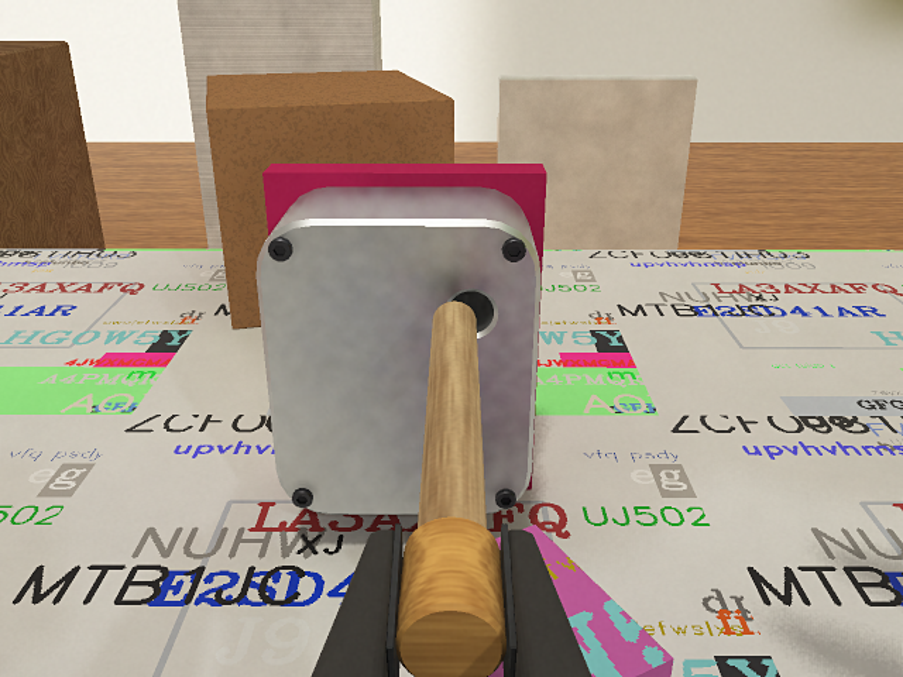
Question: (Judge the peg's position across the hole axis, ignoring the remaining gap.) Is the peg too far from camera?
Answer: No

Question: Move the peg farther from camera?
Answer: Yes

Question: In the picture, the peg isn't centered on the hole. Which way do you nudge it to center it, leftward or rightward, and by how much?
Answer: Rightward, 3 mm
